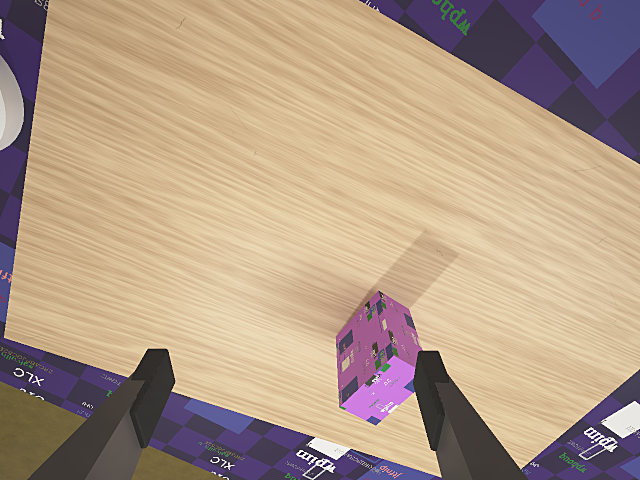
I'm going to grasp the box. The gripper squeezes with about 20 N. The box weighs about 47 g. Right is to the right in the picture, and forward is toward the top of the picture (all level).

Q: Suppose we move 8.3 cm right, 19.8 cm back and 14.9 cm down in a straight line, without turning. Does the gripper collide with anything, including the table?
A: No.
